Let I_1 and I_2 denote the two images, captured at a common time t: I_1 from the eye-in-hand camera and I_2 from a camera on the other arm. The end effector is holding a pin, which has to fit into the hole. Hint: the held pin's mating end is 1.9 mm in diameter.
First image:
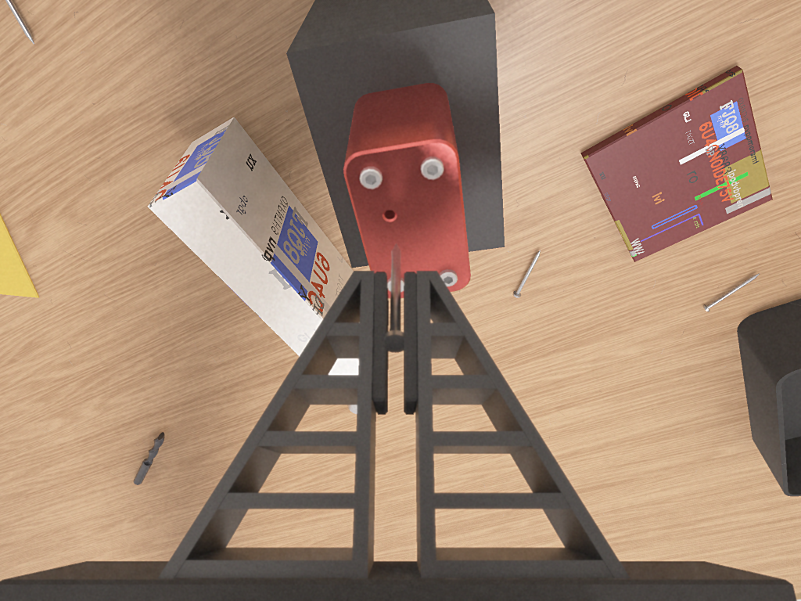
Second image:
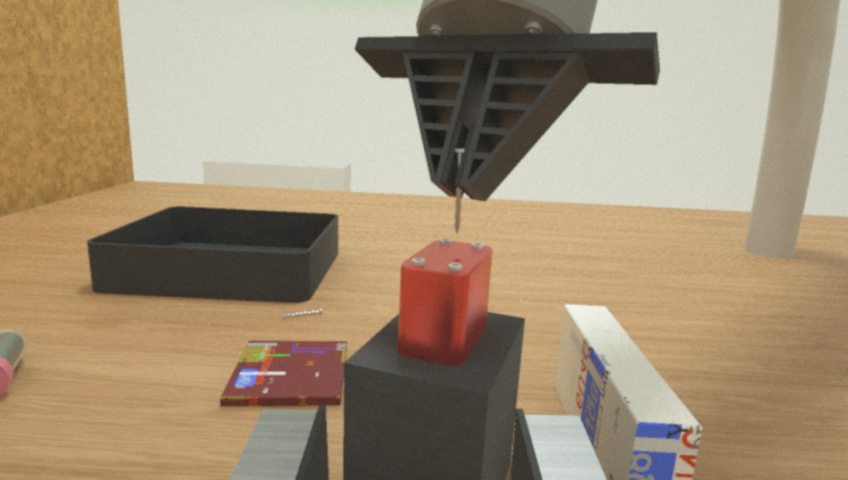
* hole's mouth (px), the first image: (389, 215)
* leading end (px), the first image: (396, 243)
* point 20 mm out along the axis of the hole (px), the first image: (387, 274)
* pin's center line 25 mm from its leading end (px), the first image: (395, 326)
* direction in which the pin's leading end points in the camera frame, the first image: [0.00, -0.64, 0.77]
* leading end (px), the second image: (457, 234)
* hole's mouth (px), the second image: (457, 260)
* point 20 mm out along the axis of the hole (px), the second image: (461, 202)
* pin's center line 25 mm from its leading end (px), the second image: (460, 160)
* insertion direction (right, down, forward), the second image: [-0.05, 0.97, 0.25]
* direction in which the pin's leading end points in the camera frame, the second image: [-0.02, 0.96, 0.29]
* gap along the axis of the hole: 8.6 mm
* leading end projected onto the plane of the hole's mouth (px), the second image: (455, 258)
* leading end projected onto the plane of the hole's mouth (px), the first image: (396, 220)
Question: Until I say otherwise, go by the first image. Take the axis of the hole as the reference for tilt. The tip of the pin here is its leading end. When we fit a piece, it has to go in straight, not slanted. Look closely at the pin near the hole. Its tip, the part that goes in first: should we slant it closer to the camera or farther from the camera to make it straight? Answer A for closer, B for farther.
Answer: A
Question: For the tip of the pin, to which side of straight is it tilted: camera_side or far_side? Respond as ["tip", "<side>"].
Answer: ["tip", "far_side"]
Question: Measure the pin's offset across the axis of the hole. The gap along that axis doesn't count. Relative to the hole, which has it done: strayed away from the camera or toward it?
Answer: away
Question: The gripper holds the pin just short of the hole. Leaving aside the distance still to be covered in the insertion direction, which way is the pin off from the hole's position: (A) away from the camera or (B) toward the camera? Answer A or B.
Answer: A
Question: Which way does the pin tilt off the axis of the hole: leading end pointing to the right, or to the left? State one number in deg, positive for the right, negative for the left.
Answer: 0
